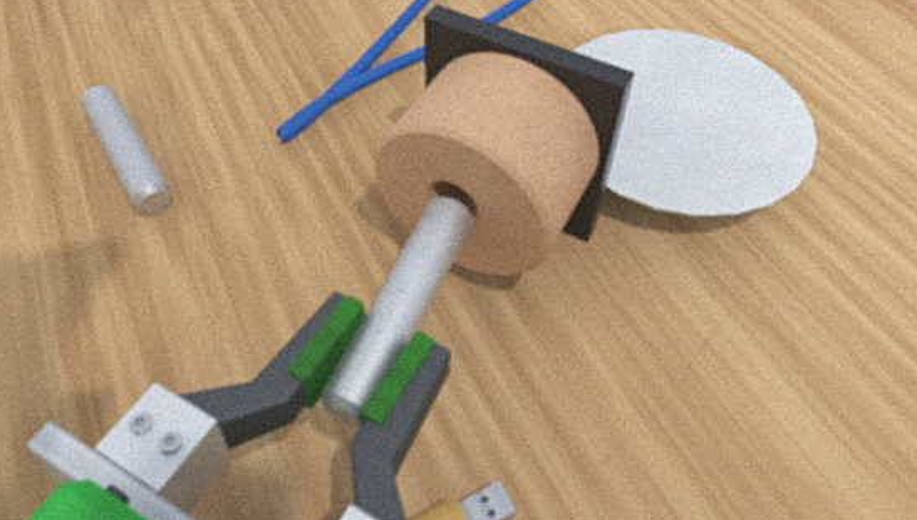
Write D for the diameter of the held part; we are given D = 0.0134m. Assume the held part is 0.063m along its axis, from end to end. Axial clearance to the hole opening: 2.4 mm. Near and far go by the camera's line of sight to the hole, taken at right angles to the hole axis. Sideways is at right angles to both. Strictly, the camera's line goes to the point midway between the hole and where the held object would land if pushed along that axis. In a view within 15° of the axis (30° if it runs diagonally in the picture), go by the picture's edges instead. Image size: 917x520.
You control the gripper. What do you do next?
Swing the held part's rear end 6.3° left, pivoting on its leading end. Move the held part 1.1 mm left and 1.5 mm to the far side. Then slide it straight in.
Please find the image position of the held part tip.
(453, 208)
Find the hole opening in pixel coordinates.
(452, 202)
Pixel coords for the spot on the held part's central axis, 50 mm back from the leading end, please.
(369, 366)
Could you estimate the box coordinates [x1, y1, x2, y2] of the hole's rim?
[431, 184, 474, 220]
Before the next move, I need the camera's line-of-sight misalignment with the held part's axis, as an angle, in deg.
57.6°
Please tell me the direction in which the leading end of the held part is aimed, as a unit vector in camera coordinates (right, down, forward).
[0.39, -0.70, 0.60]
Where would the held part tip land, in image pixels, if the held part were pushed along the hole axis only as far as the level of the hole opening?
(457, 202)
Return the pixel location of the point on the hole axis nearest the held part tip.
(448, 208)
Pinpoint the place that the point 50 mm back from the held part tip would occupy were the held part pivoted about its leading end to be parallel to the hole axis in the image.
(350, 352)
